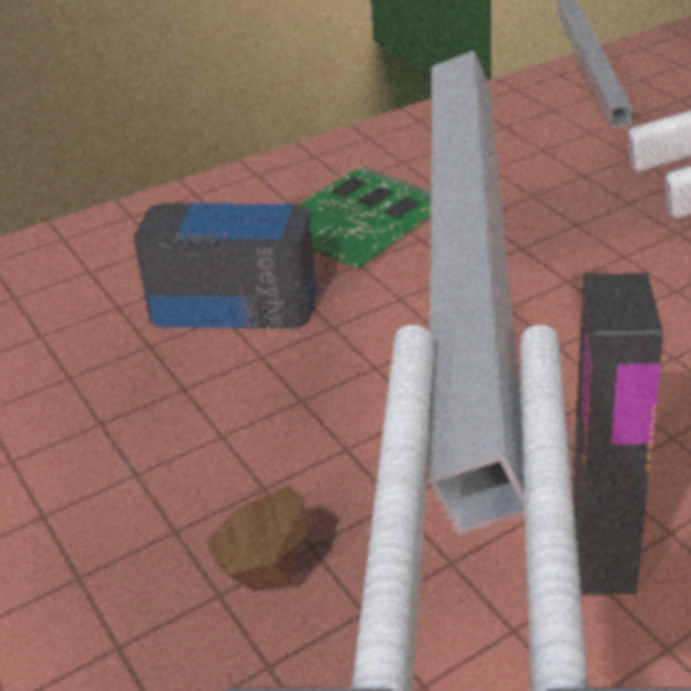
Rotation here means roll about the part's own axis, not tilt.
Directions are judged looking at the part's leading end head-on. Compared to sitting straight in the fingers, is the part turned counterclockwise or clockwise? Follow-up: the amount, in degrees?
clockwise, 21 degrees
